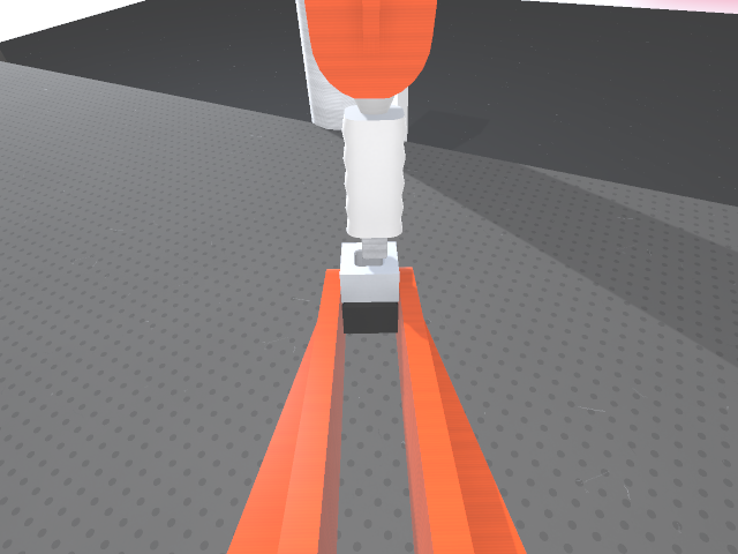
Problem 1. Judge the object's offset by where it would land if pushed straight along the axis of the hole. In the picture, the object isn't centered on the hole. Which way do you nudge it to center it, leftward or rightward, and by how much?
Leftward, 2 mm
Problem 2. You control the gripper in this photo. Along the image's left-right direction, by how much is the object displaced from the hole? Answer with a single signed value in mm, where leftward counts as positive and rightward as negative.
-2 mm
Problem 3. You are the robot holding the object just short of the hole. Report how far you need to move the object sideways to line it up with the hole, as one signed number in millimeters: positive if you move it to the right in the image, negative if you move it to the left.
-2 mm
